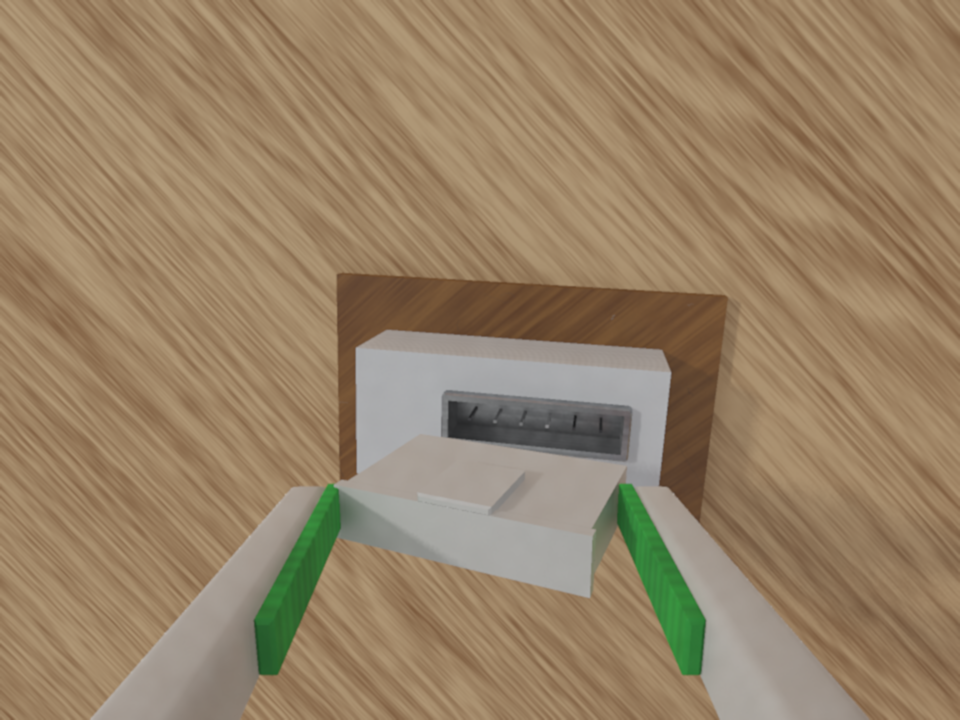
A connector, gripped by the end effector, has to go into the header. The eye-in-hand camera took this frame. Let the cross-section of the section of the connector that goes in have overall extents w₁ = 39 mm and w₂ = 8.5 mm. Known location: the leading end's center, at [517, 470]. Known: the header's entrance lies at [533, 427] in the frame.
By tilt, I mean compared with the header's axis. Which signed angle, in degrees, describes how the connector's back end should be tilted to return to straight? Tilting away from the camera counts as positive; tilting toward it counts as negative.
-4°
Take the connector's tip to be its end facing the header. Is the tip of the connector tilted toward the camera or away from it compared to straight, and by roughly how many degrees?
Toward the camera, 4°
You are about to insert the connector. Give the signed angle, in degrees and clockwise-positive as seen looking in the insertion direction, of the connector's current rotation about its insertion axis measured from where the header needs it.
-2°
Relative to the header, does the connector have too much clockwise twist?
No.
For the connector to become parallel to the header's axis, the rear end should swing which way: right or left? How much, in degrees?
right, 13 degrees
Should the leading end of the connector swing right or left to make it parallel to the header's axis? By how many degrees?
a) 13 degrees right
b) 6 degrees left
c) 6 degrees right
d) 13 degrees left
d
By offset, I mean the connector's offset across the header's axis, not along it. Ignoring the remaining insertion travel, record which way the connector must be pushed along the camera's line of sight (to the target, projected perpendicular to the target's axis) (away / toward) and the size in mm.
Away, 2 mm
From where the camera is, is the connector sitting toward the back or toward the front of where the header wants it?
front
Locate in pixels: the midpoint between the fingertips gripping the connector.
[480, 502]
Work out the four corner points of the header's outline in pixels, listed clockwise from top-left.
[448, 400], [624, 416], [620, 455], [447, 437]
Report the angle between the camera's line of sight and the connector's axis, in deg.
30 degrees
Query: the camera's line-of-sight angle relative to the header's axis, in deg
20 degrees
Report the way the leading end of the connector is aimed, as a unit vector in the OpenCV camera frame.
[0.40, -0.21, 0.89]
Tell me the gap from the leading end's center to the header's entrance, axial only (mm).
31 mm
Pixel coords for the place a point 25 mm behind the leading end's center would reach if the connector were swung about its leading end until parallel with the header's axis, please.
[495, 538]
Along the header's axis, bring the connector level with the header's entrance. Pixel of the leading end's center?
[534, 417]
